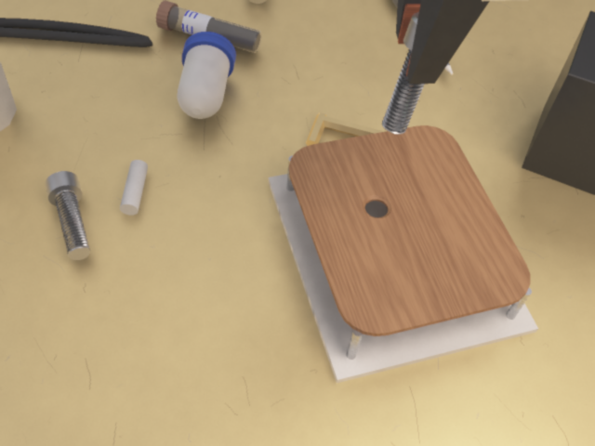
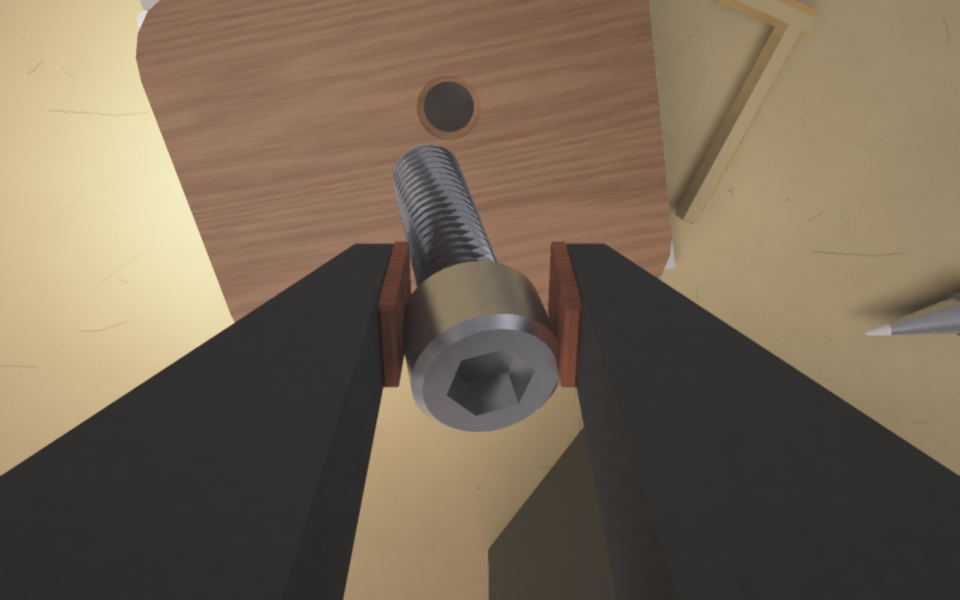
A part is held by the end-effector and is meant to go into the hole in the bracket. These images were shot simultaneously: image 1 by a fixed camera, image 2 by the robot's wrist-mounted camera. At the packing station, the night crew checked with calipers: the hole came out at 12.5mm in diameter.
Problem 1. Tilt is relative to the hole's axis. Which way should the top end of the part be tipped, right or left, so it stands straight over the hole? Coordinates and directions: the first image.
It should be tipped left.
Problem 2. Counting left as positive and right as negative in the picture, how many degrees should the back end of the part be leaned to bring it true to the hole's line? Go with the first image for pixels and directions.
6°
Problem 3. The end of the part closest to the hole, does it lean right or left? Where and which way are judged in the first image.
It leans left.
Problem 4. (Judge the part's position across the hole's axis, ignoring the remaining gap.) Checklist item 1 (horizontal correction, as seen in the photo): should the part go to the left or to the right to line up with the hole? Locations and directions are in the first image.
Right
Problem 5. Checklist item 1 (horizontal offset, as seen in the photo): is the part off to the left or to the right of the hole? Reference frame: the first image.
Left
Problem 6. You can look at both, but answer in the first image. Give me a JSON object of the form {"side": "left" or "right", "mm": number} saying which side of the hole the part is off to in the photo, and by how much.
{"side": "left", "mm": 1.5}
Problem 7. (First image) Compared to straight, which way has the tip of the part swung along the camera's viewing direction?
Toward the camera
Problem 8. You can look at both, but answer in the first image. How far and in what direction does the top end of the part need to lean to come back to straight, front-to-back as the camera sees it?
15° toward the camera
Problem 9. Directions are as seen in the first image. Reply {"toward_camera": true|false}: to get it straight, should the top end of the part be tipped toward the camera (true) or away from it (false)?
{"toward_camera": true}
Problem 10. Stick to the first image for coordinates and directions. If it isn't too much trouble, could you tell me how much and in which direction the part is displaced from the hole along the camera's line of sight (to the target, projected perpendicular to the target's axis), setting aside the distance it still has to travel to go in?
2.2 mm toward the camera
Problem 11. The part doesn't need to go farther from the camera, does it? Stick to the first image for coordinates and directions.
Yes, it does.
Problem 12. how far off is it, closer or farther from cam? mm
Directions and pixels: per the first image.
closer, 2.2 mm
